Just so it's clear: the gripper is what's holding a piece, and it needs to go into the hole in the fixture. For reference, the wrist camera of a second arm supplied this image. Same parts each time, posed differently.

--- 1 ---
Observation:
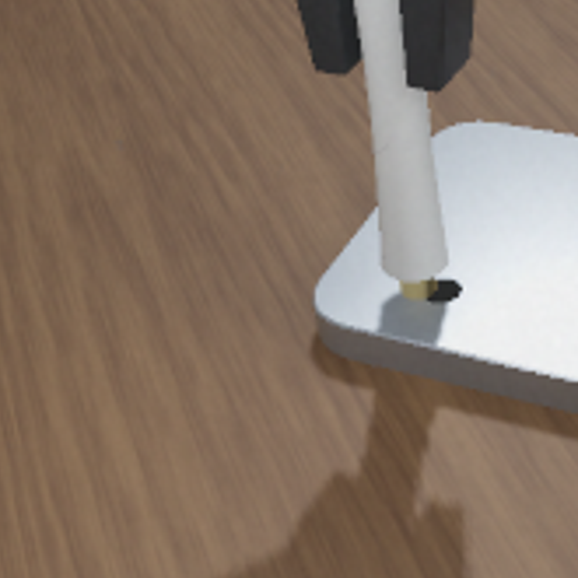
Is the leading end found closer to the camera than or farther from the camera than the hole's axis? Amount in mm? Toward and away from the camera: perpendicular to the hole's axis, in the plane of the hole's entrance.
0.7 mm farther
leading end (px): x=418, y=289
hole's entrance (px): x=441, y=290
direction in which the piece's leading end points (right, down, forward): [0.05, 0.74, 0.67]

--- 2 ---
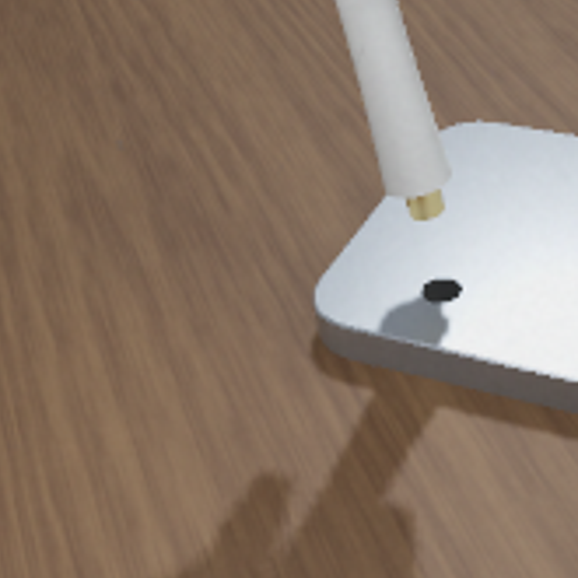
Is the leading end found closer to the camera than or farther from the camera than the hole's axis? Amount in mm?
6.1 mm farther
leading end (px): x=427, y=211
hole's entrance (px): x=441, y=290
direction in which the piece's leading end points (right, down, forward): [0.23, 0.77, 0.59]

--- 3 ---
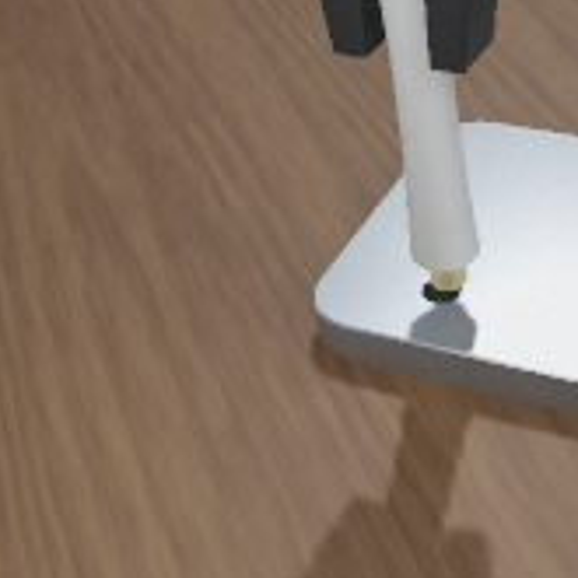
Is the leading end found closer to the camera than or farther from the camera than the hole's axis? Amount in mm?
2.3 mm closer
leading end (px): x=449, y=280
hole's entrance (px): x=441, y=290
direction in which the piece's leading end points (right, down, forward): [0.09, 0.75, 0.66]

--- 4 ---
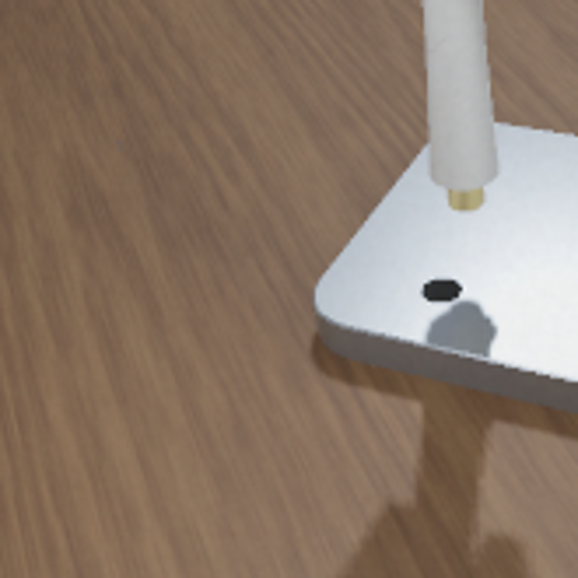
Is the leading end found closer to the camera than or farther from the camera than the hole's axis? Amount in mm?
5.7 mm farther
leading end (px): x=466, y=202
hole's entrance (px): x=441, y=290
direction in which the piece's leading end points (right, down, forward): [0.05, 0.74, 0.67]

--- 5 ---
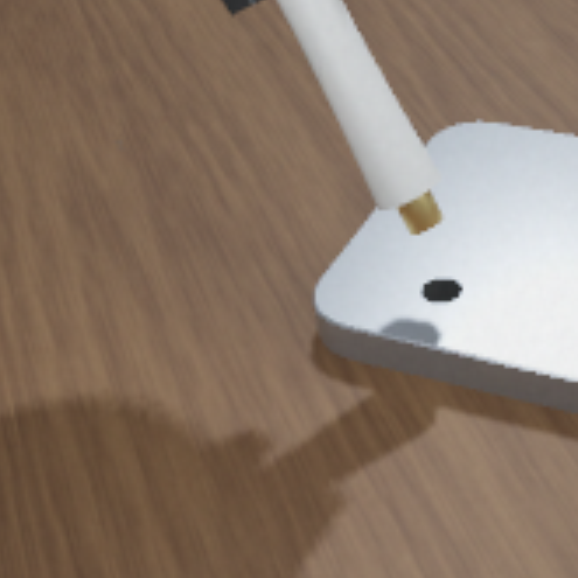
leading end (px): x=427, y=226
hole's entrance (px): x=441, y=290
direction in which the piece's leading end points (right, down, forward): [0.44, 0.83, 0.34]

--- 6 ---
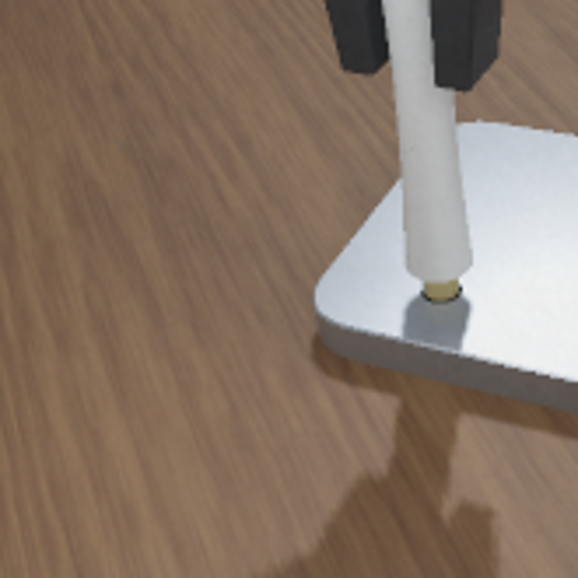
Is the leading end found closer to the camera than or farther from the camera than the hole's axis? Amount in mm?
0.0 mm
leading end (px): x=441, y=289
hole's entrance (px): x=441, y=290
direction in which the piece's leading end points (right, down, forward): [0.05, 0.74, 0.67]
